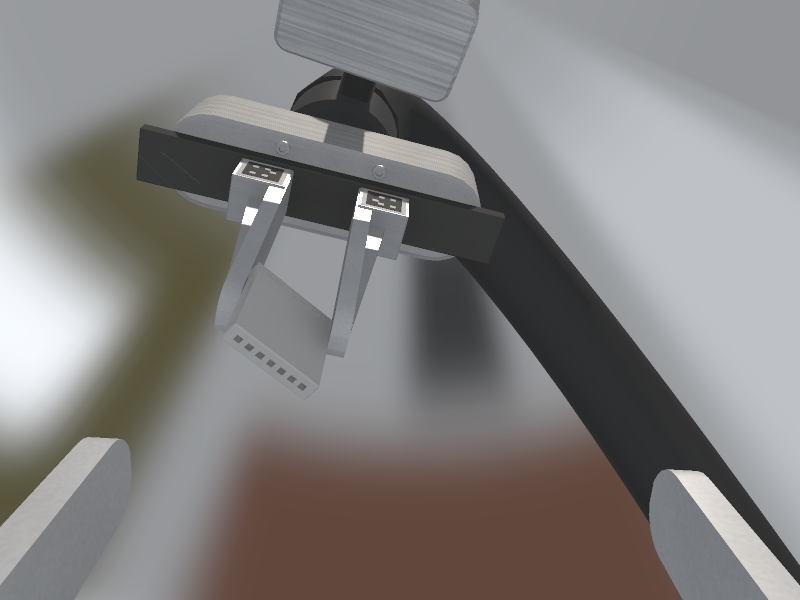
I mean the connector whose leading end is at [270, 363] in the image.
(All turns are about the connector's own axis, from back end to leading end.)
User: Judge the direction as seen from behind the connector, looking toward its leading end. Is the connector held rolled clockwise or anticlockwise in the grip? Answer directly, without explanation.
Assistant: anticlockwise
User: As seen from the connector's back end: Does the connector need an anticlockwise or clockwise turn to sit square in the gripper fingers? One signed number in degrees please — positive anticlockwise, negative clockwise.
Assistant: -29.6
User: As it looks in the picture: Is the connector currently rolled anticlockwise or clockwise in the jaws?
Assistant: clockwise
